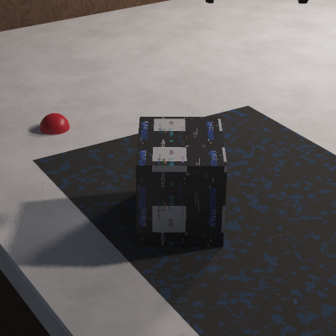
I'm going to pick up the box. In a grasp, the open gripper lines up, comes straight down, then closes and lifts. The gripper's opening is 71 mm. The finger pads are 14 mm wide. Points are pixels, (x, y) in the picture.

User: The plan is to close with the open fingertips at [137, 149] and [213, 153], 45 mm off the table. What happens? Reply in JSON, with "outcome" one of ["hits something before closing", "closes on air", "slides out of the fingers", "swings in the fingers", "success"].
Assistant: {"outcome": "hits something before closing"}
